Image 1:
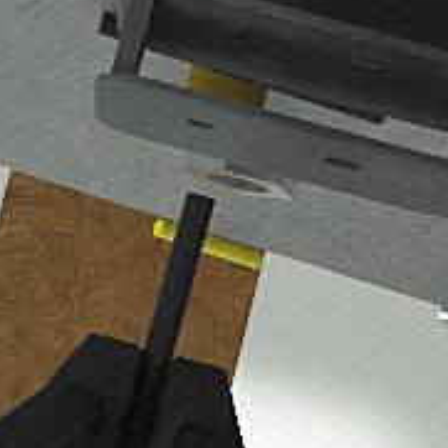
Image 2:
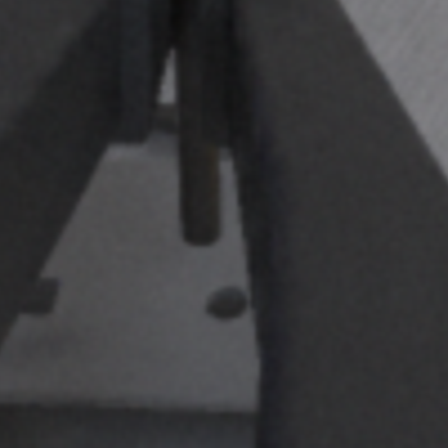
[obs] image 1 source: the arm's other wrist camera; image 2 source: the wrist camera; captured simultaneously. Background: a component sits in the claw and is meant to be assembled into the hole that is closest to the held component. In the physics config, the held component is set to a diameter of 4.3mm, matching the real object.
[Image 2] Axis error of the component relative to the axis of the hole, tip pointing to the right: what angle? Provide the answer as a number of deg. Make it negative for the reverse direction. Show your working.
Tip at (201, 232)
20 mm back along its center line: (195, 78)
If it were straight, that would be at (191, 79)
The difference has a component of 4.2 px to the right
At about 10.22 px/mm, that's 4.2 / 10.22 = 0.4 mm
Its tail end leans asin(0.4 / 20) = 1° that way, so its tip points to the left
So: -1
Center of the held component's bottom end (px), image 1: (201, 196)
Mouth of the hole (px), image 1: (203, 125)
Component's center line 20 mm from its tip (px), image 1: (163, 331)
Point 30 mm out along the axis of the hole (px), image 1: (152, 328)
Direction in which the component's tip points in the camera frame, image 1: [0.26, -0.96, 0.06]
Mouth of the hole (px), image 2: (226, 302)
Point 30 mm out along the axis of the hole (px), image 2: (213, 79)
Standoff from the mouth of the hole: 10.1 mm
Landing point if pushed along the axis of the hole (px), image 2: (206, 303)
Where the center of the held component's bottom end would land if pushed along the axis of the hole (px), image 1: (218, 129)
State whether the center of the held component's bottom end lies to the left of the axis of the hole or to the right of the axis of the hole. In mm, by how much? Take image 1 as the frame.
2.1 mm right
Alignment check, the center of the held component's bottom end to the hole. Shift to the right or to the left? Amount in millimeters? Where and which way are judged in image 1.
2.1 mm left
